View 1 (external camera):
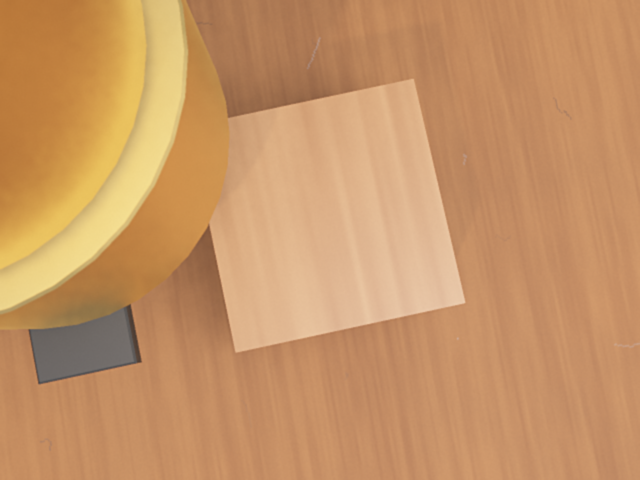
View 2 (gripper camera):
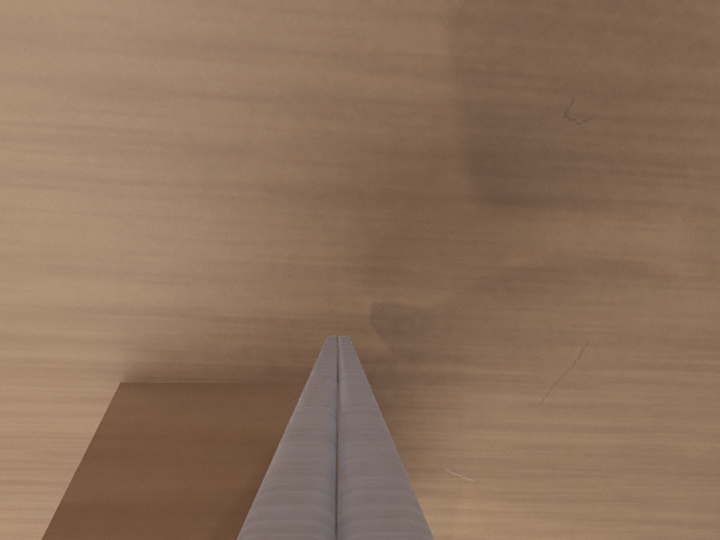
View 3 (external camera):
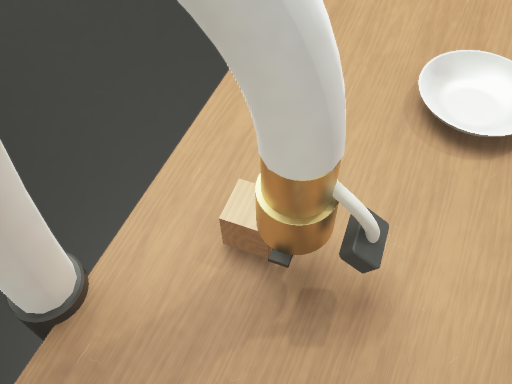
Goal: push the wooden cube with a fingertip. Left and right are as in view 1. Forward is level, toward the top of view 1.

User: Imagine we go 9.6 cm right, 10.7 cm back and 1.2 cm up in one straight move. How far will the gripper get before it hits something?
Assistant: About 3.4 cm
